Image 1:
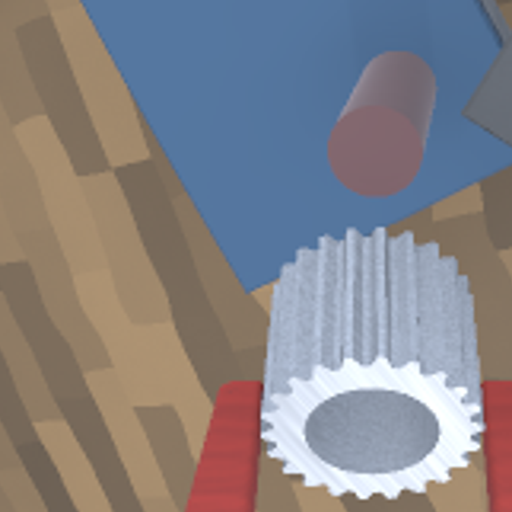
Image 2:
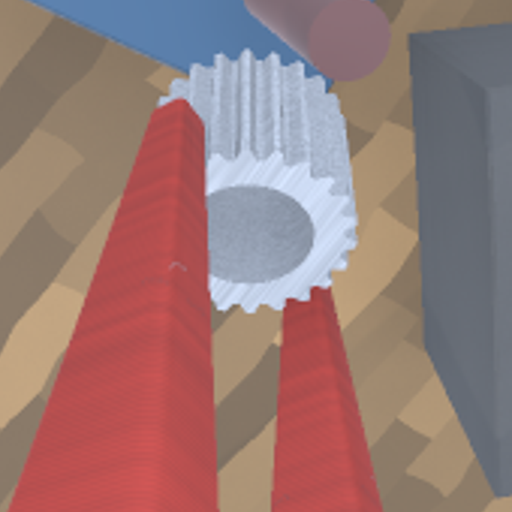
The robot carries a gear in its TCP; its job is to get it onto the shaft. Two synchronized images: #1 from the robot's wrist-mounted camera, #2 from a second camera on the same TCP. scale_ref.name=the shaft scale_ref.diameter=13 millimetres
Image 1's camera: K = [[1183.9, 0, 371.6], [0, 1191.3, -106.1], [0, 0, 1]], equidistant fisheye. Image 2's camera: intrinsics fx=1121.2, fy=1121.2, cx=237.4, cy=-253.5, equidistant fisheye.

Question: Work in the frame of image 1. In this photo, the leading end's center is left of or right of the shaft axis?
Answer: right
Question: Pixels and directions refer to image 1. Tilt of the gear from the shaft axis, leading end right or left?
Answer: left
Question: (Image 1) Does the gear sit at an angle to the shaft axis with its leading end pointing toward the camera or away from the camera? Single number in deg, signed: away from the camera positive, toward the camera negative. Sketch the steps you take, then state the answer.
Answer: Leading end at [372, 302]
20 mm back along its center line: [372, 411]
If it were straight, that would be at [355, 365]
The difference has a component of 44.6 px away from the camera
At about 7.15 px/mm, that's 44.6 / 7.15 = 6.2 mm
Its back end leans asin(6.2 / 20) = 18° that way, so its leading end points toward the camera
Answer: -18
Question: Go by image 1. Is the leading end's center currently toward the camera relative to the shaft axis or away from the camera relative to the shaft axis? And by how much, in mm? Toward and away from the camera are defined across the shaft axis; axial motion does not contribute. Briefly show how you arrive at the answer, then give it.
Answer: Image 1: leading end at [372, 302], shaft at [374, 151]
Image 2: leading end at [248, 131], shaft at [349, 39]
Let g be the gap along the axis, d the offset away from image 1's camera, and s the offset to the right in image 1
s ≈ 5.7 mm
In image 1 it looks 19.6 mm out along the axis: 0.28 g + 0.96 d - 0.06 s = 19.6
In image 2 it looks -4.0 mm out along the axis: 0.4 g - 0.53 d + 0.74 s = -4.0
Solving: g = 5.0 mm, d = 19.3 mm
Answer: 19.3 mm away
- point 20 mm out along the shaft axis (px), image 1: [358, 196]
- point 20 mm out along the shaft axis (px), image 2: [400, 73]
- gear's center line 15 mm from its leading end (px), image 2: [248, 195]
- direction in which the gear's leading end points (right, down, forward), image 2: [0.01, -0.26, 0.97]
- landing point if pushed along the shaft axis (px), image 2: [240, 120]
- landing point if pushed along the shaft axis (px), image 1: [375, 289]
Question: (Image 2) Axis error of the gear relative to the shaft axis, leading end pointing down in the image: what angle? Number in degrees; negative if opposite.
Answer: -16
